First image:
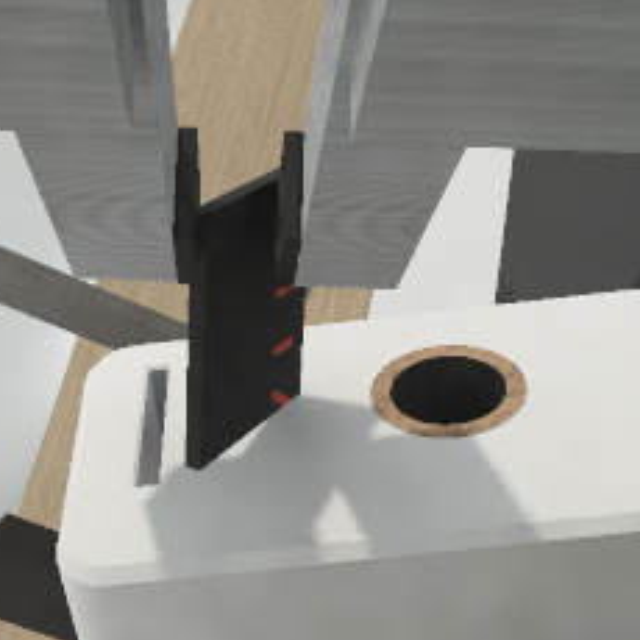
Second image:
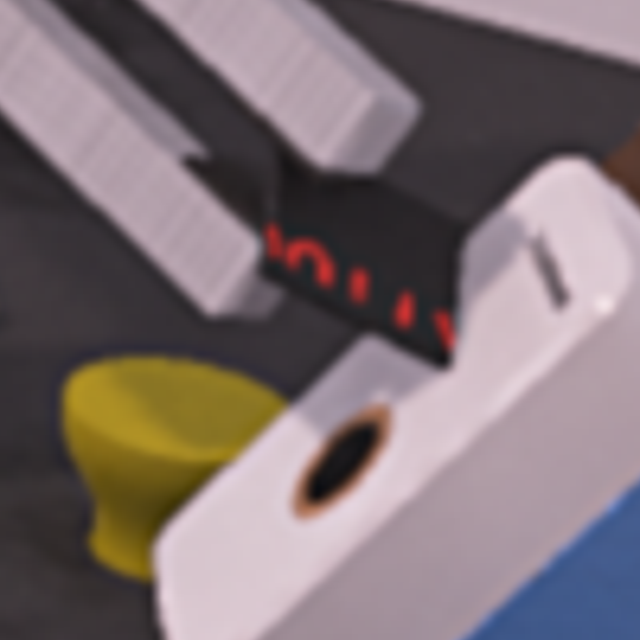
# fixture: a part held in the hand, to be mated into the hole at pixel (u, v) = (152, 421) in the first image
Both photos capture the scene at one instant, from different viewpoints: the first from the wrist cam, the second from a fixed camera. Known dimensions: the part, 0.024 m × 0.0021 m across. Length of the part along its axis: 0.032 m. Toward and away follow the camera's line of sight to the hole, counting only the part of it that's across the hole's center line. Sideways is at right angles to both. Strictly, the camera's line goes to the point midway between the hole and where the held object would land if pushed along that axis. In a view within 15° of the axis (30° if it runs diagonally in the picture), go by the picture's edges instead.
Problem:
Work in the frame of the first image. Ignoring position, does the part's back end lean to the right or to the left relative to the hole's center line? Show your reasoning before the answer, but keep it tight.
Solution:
Leading end at (245, 429)
30 mm back along its center line: (254, 199)
If it were straight, that would be at (210, 218)
The difference has a component of 48.8 px to the right
At about 8.76 px/mm, that's 48.8 / 8.76 = 5.6 mm
Its back end leans asin(5.6 / 30) = 11° that way, so its leading end points to the left
Final answer: Right
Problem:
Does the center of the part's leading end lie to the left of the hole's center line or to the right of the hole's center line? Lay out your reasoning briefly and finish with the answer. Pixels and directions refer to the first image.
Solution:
Leading end at (245, 429), hole at (152, 421)
Gap along the axis ≈ 2.8 mm
Pushed straight in, it lands at (248, 446)
Its miss has a component of 89.2 px to the right
Scale that way ≈ 7.86 px/mm
Offset = 89.2 / 7.86 = 11.3 mm
Final answer: Right
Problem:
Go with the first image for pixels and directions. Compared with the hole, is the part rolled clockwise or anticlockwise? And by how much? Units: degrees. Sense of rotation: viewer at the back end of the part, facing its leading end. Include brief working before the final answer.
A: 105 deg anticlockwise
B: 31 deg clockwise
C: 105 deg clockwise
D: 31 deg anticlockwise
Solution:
Across its leading end, its midline runs from (238, 426) to (252, 431)
Matched to the hole, that would run from (237, 428) to (254, 429)
So it's rolled about 31° clockwise
Final answer: B
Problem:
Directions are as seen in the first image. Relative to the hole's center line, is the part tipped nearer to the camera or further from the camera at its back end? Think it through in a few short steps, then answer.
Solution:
If it were straight, the part would be seen about 53° from end-on
It's seen about 61° from end-on
Its back end leans 61 - 53 = 8° further from the camera, so its leading end points nearer to the camera
Final answer: Further
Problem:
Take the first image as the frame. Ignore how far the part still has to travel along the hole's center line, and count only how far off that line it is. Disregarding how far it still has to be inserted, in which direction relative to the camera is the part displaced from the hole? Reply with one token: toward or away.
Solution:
toward
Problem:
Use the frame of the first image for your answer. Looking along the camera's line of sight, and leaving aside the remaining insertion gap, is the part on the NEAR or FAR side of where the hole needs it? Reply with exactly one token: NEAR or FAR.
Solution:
NEAR
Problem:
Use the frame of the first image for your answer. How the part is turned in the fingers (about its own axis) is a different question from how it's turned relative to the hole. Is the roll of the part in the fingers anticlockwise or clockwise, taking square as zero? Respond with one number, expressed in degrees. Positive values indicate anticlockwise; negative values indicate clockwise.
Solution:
-31
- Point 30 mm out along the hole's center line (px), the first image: (110, 221)
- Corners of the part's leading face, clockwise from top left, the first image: (185, 467), (285, 390), (299, 394), (200, 472)
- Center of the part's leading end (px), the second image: (456, 299)
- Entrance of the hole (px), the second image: (546, 270)
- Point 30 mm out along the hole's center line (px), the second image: (388, 131)
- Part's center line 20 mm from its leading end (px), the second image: (340, 237)
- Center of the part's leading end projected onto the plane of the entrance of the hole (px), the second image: (470, 311)
